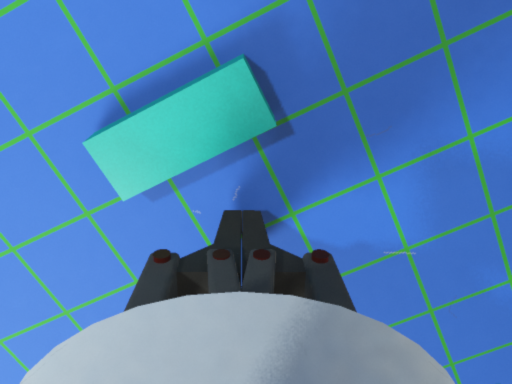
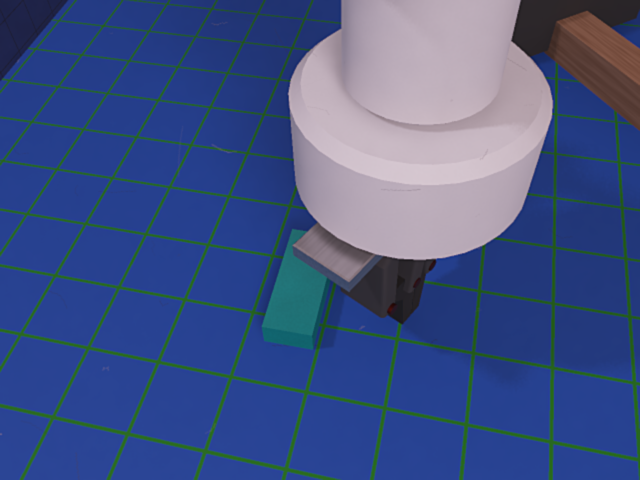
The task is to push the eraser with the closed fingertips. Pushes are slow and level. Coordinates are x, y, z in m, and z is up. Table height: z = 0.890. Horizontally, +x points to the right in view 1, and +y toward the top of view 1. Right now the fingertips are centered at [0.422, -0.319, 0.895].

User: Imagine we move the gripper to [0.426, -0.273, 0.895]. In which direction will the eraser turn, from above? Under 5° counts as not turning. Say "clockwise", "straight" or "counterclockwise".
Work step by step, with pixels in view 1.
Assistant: The push goes from [242, 232] to [251, 93].
In view 1, it goes mostly up.
The center of mass is at [181, 129].
The push's line passes right of the center of mass.
Pushing up, right of the center of mass, turns it counterclockwise.
Answer: counterclockwise
